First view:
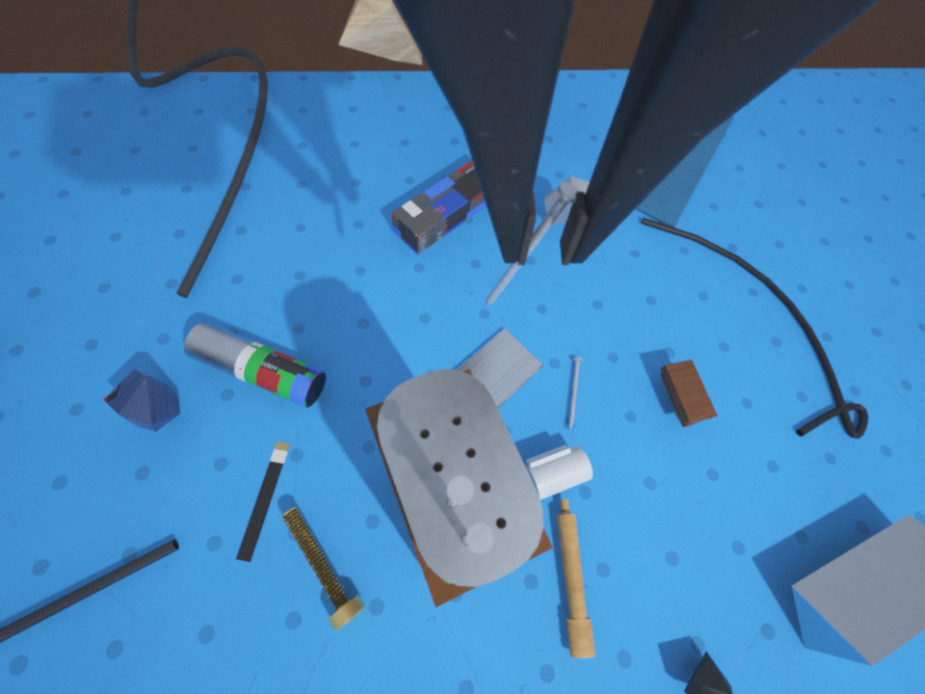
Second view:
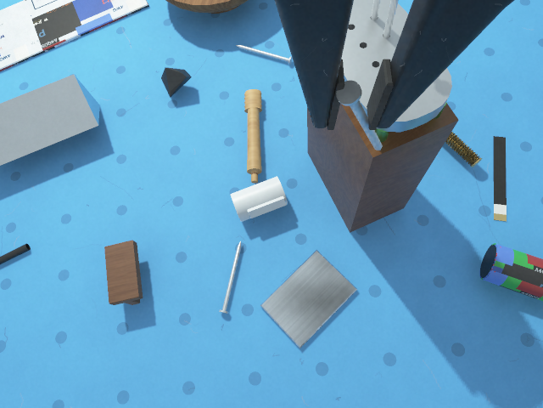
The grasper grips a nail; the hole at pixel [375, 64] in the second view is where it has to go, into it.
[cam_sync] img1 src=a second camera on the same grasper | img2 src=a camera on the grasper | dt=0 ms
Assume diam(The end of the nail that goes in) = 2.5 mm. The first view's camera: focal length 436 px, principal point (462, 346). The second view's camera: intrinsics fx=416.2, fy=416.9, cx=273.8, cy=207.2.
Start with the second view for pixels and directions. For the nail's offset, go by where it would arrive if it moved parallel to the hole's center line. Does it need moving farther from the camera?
Yes.
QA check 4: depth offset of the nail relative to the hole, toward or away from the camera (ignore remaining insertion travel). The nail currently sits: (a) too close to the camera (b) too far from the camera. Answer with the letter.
a
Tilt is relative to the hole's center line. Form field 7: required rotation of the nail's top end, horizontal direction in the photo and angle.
Right, 15°
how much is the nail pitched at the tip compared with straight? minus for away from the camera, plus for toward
-14°
